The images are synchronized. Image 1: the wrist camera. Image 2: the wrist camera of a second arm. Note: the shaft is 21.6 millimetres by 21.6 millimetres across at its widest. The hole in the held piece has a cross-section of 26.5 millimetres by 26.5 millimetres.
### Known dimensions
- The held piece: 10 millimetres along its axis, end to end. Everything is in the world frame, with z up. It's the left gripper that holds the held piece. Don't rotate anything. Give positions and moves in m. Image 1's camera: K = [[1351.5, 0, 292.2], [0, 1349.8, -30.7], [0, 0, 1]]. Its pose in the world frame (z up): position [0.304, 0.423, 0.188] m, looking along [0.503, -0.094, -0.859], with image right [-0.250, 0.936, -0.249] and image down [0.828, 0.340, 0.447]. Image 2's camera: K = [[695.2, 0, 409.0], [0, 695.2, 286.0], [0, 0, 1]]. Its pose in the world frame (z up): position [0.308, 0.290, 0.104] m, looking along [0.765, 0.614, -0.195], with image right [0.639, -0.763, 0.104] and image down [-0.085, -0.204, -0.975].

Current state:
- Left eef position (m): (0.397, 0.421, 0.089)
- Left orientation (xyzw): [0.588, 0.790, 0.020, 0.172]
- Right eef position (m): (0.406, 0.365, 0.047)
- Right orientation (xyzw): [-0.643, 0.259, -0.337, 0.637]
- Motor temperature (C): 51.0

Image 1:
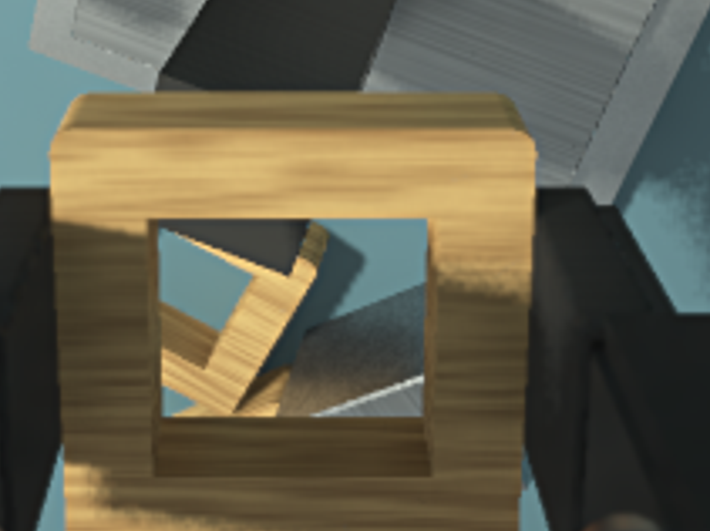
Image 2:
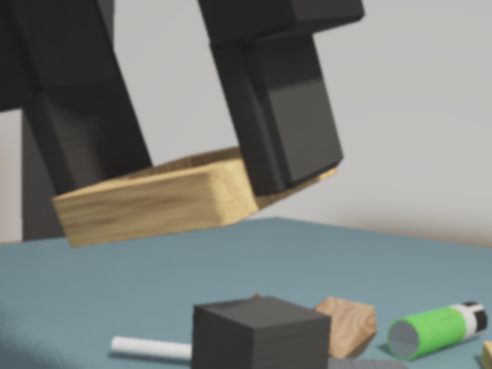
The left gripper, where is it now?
(0.397, 0.421, 0.089)

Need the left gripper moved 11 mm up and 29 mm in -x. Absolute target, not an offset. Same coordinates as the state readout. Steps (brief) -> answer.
Now at (0.397, 0.421, 0.089)
Move by (-0.029, 0.000, 0.011)
x: 0.397 - 0.029 = 0.368
y: 0.421 + 0.000 = 0.421
z: 0.089 + 0.011 = 0.100
Answer: (0.368, 0.421, 0.100)
